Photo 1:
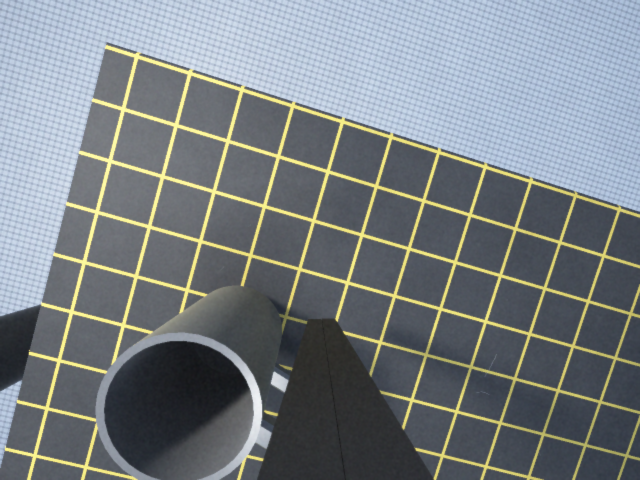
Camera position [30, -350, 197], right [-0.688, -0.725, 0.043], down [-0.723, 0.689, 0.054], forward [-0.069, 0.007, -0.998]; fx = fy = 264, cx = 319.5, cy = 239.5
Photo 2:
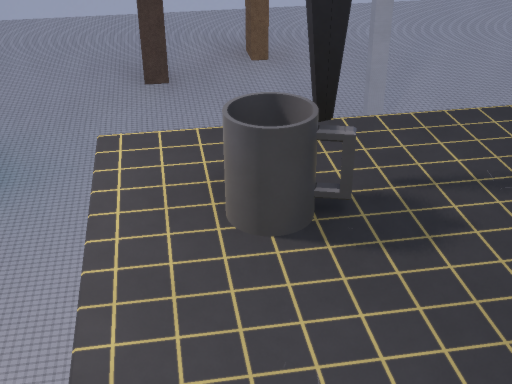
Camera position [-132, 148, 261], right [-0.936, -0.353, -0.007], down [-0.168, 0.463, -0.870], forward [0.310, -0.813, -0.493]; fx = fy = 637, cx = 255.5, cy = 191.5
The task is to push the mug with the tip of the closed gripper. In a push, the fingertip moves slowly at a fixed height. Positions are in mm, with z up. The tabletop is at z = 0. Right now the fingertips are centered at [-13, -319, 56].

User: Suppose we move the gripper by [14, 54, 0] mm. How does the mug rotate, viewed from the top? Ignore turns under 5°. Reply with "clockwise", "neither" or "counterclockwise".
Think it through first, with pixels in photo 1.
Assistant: The push goes from [321, 323] to [230, 373].
In photo 1, it goes mostly left.
The center of mass is at [227, 361]. Projected to the push's height, it's at [217, 378].
The push's line passes through the center of mass.
Pushing left, through the center of mass, slides it with almost no turn.
Answer: neither

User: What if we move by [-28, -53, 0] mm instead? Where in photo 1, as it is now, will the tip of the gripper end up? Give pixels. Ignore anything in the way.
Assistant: [425, 292]

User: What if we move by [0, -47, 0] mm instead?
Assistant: [384, 263]

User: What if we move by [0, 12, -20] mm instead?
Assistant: [306, 324]

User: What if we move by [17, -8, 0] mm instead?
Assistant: [310, 291]

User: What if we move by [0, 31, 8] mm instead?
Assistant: [278, 370]

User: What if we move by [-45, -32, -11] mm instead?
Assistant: [411, 332]
